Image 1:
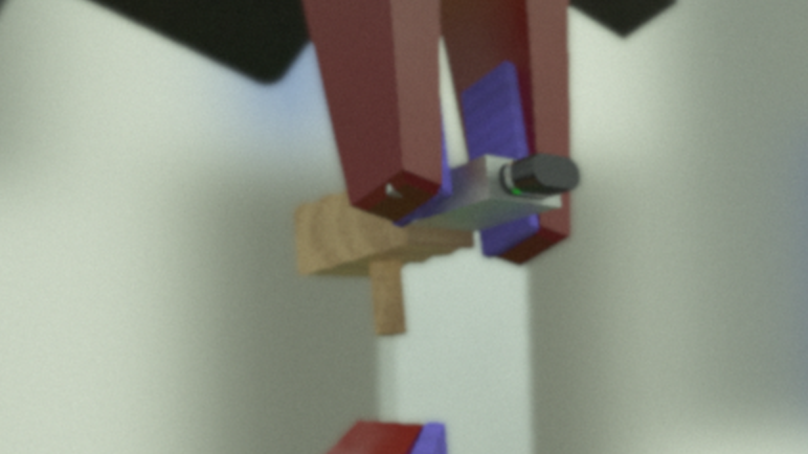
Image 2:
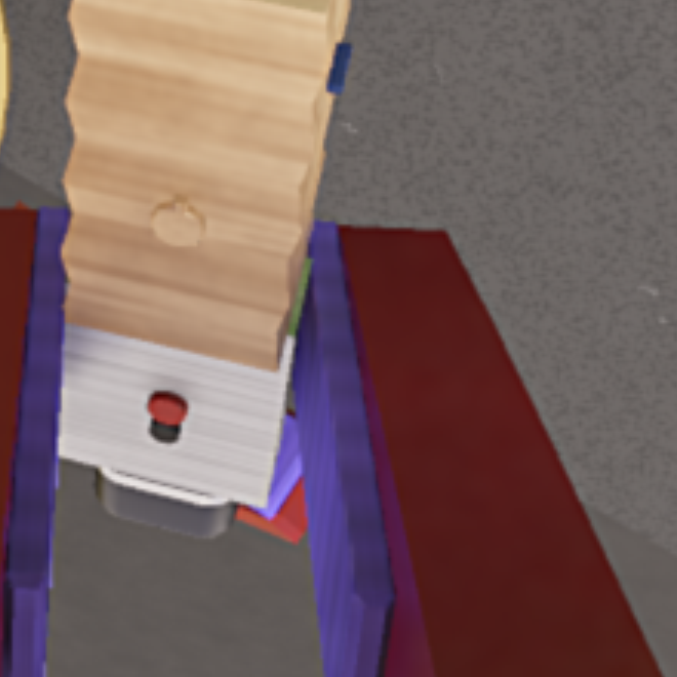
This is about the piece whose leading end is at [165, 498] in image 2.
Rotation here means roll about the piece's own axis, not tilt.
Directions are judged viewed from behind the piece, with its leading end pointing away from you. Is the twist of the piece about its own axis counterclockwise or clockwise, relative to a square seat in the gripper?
clockwise

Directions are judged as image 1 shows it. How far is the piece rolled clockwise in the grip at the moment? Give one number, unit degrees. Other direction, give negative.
-13.0

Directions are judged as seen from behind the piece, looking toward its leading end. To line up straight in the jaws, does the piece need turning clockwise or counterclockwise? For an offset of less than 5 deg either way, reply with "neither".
counterclockwise
